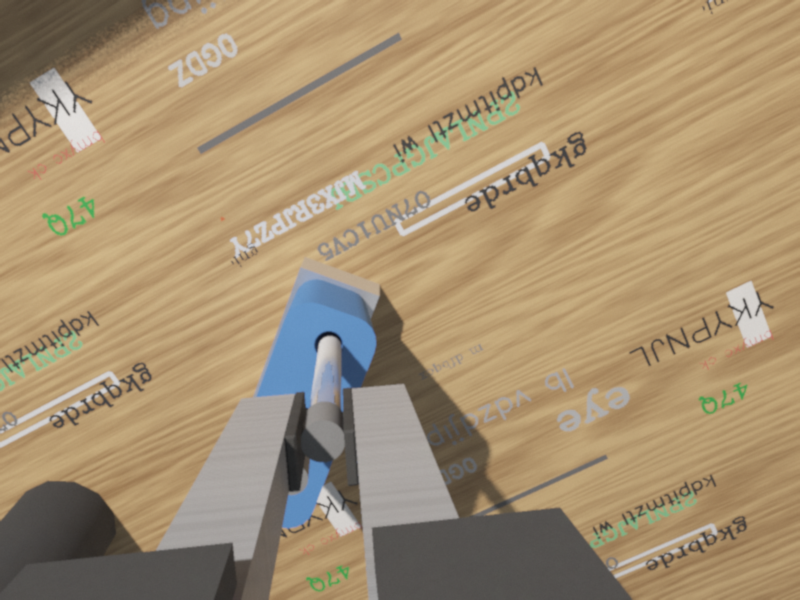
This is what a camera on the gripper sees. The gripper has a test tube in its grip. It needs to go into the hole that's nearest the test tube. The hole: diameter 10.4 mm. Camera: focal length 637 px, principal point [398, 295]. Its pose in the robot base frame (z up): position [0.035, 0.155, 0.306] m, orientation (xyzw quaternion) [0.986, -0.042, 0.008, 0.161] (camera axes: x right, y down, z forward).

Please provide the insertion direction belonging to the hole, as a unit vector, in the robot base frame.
[-0.08, -0.16, -0.98]
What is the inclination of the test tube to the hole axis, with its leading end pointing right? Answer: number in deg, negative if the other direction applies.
0
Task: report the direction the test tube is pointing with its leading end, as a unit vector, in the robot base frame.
[-0.07, -0.17, -0.98]
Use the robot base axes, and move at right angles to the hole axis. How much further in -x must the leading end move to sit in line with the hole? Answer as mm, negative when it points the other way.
0
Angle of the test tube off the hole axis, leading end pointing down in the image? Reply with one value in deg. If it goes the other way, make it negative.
0
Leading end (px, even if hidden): [329, 346]
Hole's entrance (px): [328, 345]
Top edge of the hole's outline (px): [328, 331]
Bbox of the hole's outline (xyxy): [314, 331, 343, 359]
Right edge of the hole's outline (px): [343, 345]
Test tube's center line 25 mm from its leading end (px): [328, 364]
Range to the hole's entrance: 23.7 cm
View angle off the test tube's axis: 13°
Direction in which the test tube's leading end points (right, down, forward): [-0.09, -0.15, 0.98]
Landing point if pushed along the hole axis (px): [330, 344]
